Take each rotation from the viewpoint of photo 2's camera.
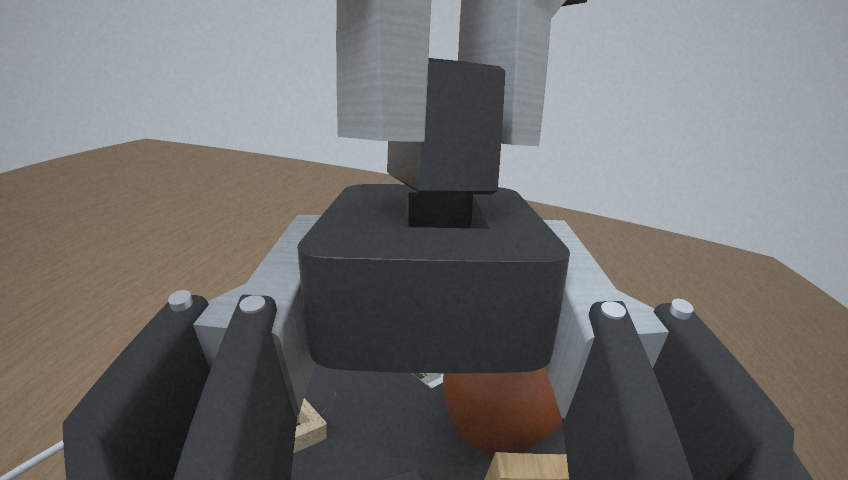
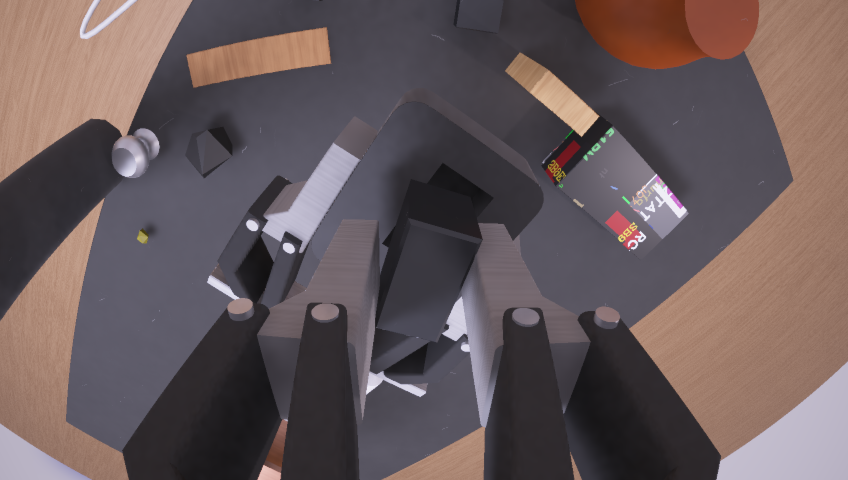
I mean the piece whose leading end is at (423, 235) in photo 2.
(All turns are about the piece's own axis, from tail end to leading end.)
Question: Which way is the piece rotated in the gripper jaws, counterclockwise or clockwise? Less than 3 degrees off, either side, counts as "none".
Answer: clockwise
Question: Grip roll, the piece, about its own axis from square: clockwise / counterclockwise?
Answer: clockwise
